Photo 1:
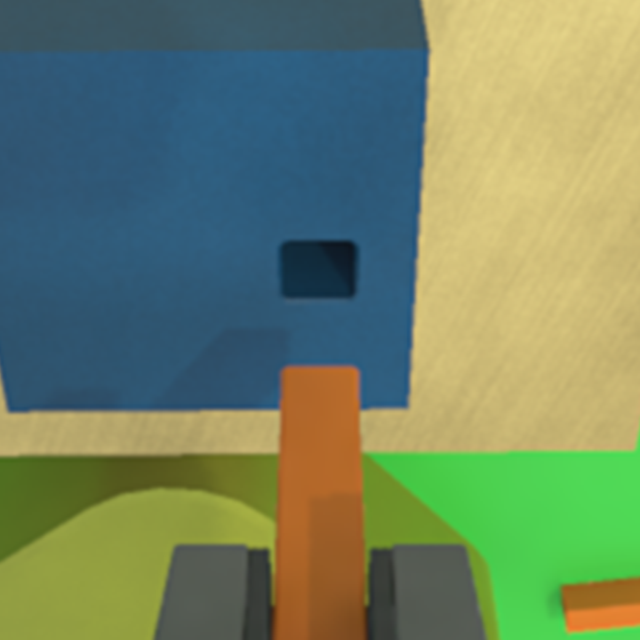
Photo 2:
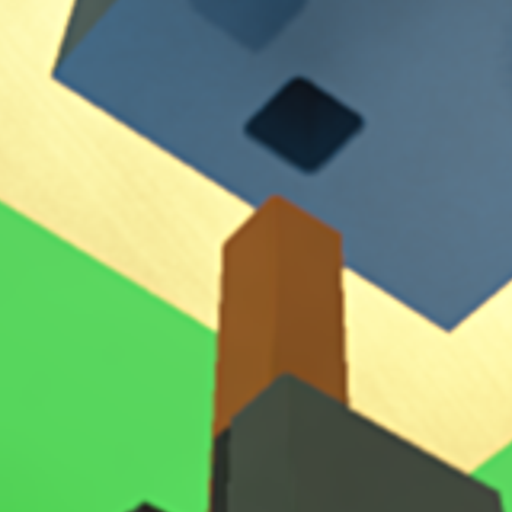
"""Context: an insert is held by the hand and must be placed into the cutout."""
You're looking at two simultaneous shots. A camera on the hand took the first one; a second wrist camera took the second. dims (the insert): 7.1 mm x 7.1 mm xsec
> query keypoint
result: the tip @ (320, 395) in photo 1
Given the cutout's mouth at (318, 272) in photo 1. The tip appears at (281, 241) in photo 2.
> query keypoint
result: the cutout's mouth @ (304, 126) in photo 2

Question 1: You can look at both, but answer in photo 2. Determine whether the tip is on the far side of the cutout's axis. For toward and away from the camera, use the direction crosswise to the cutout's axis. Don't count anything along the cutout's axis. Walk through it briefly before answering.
Photo 2: tip at (281, 241), cutout at (304, 126)
Photo 1: tip at (320, 395), cutout at (318, 272)
Let g be the gap along the axis, d the offset away from photo 2's camera, and s the offset to the right in photo 2
s ≈ -1.3 mm
In photo 2 it looks 9.0 mm out along the axis: 0.59 g + 0.81 d + 0.01 s = 9.0
In photo 1 it looks 11.7 mm out along the axis: 0.63 g - 0.45 d - 0.64 s = 11.7
Solving: g = 16.6 mm, d = -0.9 mm
So: No
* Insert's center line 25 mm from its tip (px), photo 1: (320, 611)
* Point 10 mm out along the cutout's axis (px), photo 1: (319, 336)
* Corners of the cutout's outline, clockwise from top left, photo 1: (280, 242), (357, 241), (355, 300), (281, 301)
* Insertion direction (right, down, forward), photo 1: [-0.01, -0.59, 0.81]
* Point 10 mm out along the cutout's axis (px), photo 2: (300, 198)
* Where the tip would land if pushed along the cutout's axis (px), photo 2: (290, 117)
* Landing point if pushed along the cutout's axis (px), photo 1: (318, 283)
